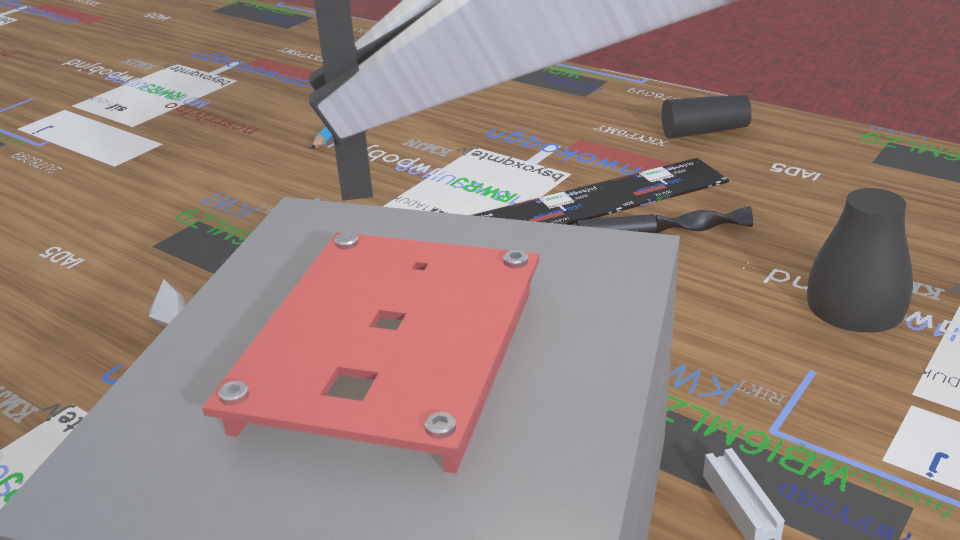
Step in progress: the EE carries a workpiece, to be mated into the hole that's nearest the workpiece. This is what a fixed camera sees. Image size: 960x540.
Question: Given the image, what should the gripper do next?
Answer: Turn the workpiece 24 deg clockwise, as seen from its rear end. Move the workpiece 3.6 mm right and 1.3 mm toward the camera. Then push it straight in.
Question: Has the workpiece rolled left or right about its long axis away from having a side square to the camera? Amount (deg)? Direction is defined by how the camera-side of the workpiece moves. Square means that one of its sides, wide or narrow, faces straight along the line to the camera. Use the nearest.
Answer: Left, 1 deg
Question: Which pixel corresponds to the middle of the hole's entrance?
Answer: x=387, y=319
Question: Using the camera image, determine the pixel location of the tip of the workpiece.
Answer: x=357, y=192
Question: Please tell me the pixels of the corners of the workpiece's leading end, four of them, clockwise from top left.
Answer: x=341, y=186, x=371, y=183, x=373, y=197, x=342, y=201
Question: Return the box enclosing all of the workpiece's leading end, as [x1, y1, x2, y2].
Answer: [341, 183, 373, 201]
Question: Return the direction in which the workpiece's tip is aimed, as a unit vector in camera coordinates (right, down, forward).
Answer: [0.05, 0.84, 0.54]
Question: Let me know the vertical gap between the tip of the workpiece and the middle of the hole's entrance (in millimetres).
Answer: 37.2 mm
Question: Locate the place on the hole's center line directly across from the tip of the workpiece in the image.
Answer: x=372, y=192
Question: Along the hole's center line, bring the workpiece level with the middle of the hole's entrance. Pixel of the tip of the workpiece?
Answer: x=373, y=318
